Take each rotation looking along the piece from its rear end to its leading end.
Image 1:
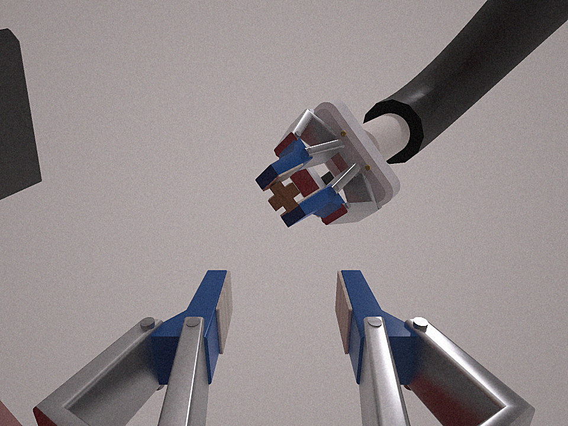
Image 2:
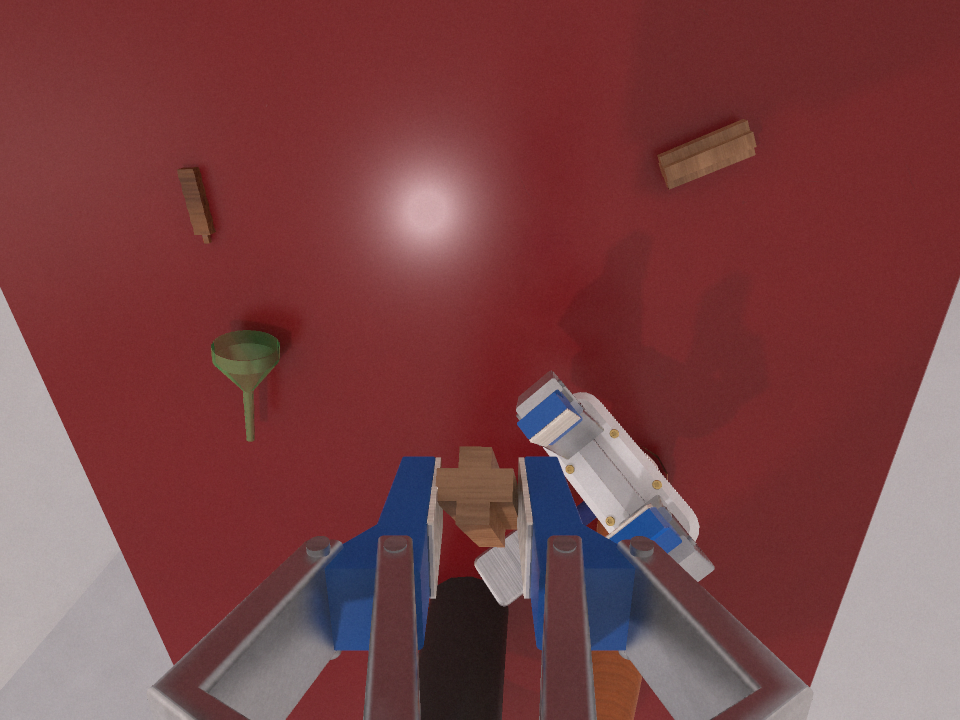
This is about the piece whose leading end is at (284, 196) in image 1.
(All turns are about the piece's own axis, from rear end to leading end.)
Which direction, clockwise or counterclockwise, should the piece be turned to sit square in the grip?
counterclockwise
